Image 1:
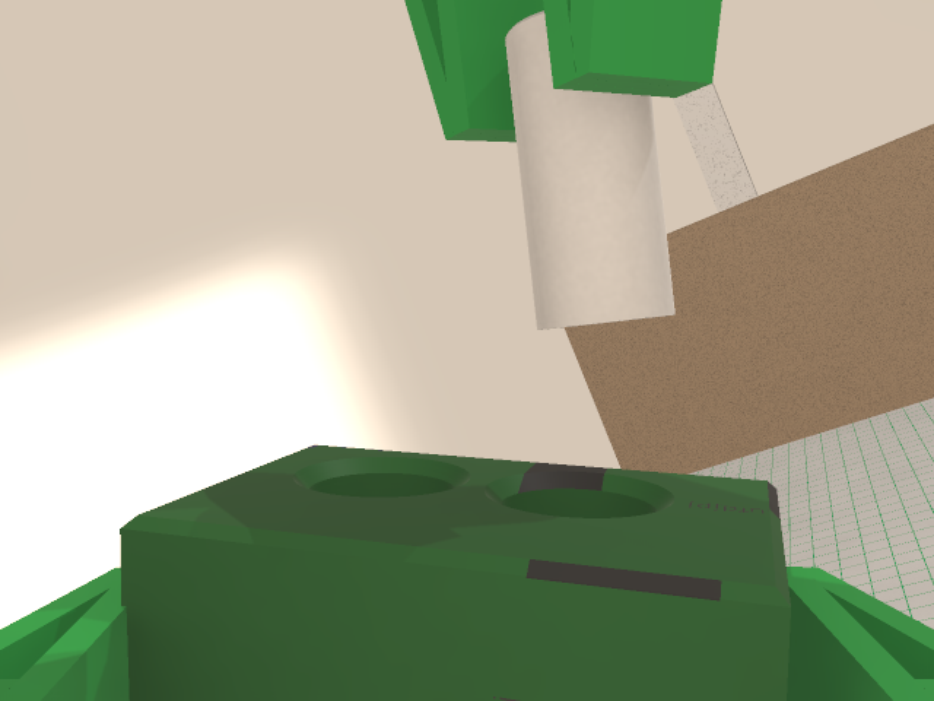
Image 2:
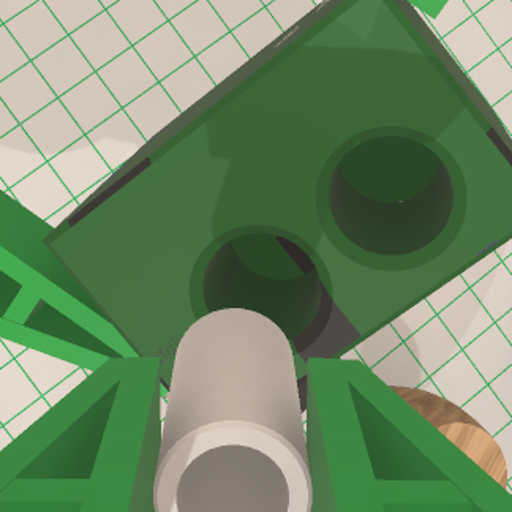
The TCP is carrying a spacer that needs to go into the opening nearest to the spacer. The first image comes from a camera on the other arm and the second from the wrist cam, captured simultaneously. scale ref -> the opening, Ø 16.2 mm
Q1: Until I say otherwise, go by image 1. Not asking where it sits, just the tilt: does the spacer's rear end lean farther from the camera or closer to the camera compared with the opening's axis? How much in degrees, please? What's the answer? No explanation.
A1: Farther, 4°
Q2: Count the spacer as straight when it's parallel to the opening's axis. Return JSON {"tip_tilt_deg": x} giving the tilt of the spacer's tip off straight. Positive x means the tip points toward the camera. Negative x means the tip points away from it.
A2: {"tip_tilt_deg": 4}
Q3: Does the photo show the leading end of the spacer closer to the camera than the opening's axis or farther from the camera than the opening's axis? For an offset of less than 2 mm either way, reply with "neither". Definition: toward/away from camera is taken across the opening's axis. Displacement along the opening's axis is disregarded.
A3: neither
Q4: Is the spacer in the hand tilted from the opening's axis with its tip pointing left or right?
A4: Right
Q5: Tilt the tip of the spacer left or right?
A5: Left
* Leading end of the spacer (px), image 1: x=605, y=322
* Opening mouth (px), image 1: x=578, y=492
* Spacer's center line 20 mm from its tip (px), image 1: x=584, y=127
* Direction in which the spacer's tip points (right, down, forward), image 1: [0.11, 0.99, 0.01]
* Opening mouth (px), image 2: x=260, y=294
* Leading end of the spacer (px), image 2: x=234, y=365
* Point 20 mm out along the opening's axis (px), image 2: x=240, y=357
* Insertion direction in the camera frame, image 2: [0.12, -0.20, 0.97]
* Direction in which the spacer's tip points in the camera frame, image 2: [-0.02, -0.15, 0.99]
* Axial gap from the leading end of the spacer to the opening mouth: 18 mm
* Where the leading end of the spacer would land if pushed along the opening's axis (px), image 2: x=252, y=308
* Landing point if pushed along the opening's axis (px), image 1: x=600, y=492
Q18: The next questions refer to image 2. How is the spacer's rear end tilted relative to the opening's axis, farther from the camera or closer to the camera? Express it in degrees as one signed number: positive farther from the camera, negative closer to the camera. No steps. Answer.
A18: -6
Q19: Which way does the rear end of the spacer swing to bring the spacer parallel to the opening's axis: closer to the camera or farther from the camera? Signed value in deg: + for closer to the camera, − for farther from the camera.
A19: -6
